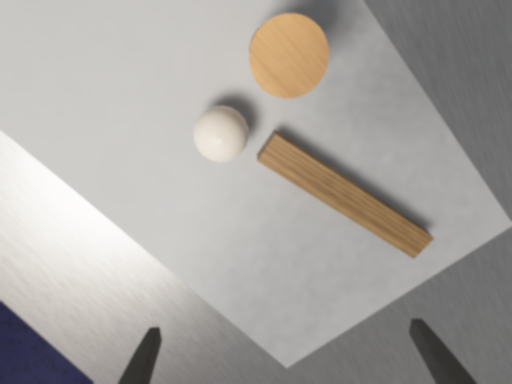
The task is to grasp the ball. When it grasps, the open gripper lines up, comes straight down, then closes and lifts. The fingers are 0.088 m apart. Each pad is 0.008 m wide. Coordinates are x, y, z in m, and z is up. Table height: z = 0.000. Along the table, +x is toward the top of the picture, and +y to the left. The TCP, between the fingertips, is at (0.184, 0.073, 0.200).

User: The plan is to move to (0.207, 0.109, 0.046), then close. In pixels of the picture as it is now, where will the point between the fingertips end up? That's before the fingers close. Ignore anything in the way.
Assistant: (217, 144)

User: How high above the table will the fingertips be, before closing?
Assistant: 0.046 m

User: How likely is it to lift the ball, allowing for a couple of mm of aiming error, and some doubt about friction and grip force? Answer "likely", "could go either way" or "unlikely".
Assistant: unlikely
